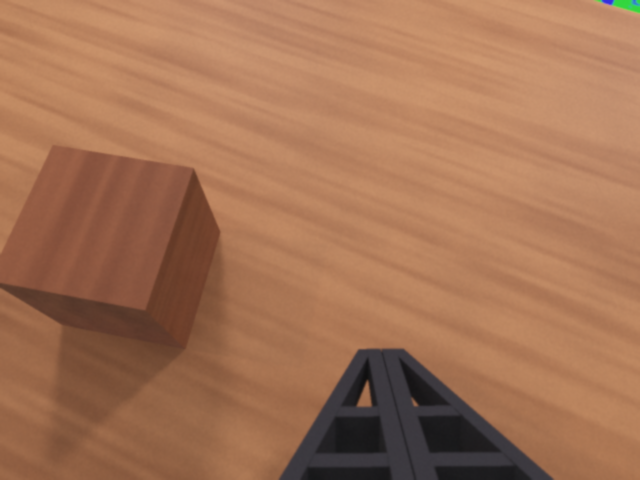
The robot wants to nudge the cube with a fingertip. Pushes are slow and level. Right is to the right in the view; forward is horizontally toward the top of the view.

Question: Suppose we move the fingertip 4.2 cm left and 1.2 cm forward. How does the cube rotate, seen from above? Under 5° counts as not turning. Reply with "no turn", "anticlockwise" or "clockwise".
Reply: clockwise

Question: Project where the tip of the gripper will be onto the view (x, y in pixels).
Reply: (154, 298)

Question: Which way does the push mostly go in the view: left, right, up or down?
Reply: left

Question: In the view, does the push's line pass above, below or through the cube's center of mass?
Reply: Below it

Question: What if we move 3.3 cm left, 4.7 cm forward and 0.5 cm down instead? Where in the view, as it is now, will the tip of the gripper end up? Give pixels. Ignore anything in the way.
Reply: (220, 155)

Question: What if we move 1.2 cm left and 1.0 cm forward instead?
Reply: (315, 304)
